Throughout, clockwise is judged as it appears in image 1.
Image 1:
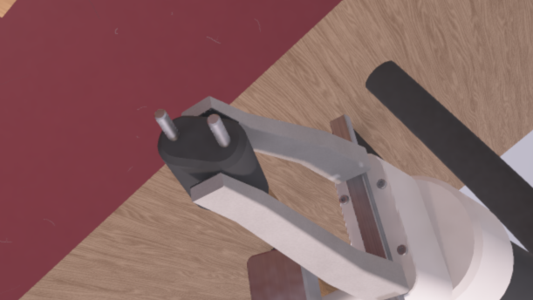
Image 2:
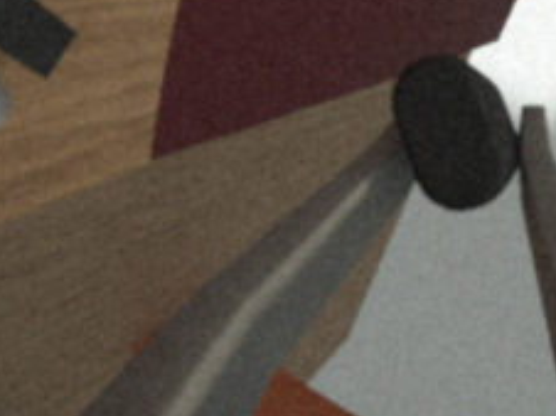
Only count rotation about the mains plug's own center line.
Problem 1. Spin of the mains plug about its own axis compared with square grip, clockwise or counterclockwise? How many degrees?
clockwise, 22°
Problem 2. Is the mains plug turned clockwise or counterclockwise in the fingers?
clockwise
